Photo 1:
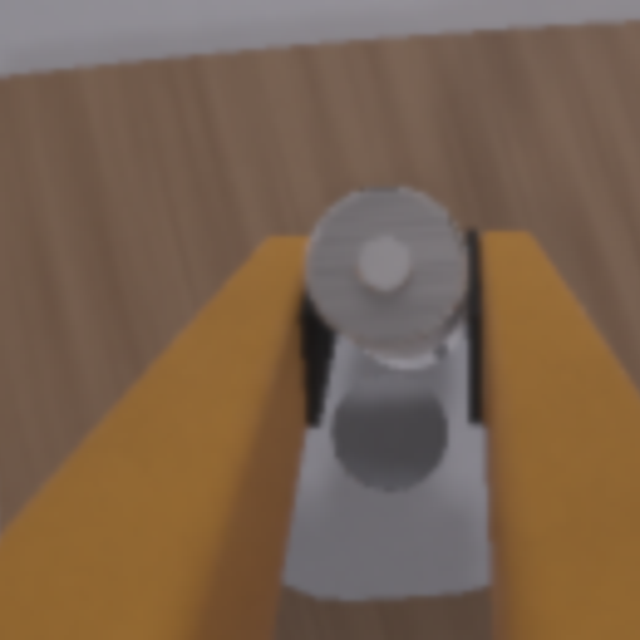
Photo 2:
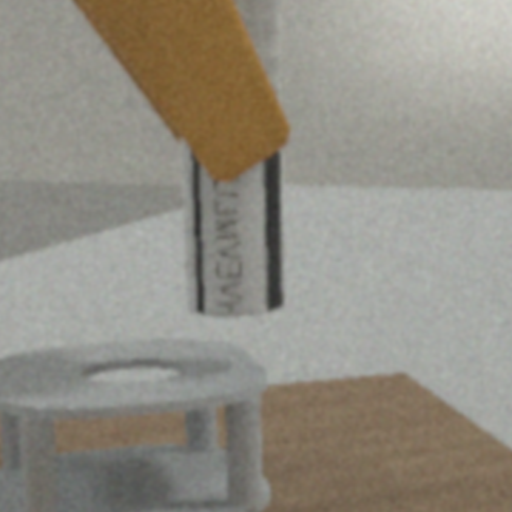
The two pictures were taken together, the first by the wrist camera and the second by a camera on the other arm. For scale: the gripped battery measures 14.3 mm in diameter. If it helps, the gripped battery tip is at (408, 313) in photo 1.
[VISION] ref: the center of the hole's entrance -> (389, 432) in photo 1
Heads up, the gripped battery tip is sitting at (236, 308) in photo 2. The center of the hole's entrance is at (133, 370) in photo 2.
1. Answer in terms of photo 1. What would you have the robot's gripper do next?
Shift the gripped battery 2.9 mm left and 15.2 mm down in the image. Then slide it straight in.
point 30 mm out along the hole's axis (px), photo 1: (374, 435)
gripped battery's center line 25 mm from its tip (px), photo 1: (399, 293)
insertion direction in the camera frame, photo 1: [0.02, 0.12, 0.99]
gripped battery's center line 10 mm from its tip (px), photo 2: (234, 238)
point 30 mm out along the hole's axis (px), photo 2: (123, 163)
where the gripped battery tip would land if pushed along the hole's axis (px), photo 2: (237, 366)
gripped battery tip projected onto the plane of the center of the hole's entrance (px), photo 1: (411, 318)
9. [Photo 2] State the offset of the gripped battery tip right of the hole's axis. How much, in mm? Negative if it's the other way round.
15.4
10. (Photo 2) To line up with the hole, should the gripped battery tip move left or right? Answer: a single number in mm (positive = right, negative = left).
-15.4
